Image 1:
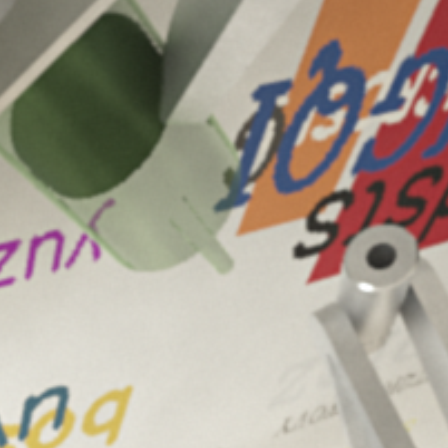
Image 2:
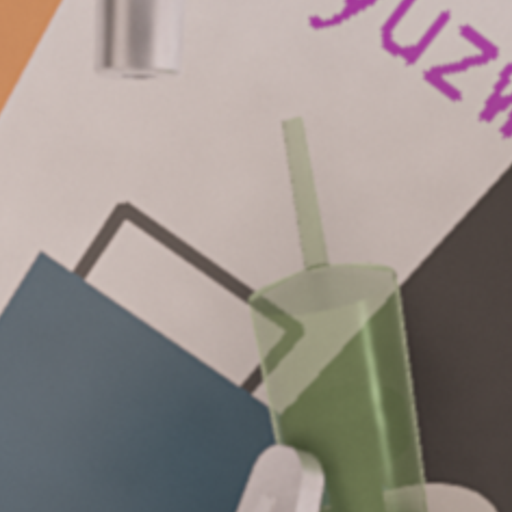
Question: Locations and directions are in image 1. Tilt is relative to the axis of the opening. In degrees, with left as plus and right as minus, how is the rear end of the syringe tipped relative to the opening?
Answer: +18°

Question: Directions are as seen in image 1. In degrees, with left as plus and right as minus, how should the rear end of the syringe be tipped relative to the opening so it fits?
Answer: -18°

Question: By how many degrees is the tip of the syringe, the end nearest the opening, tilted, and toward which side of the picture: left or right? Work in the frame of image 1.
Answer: 18° to the right

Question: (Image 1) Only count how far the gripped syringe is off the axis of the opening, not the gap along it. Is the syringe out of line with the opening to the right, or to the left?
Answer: left

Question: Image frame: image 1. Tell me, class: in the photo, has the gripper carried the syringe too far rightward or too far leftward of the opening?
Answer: It has carried it too far leftward.
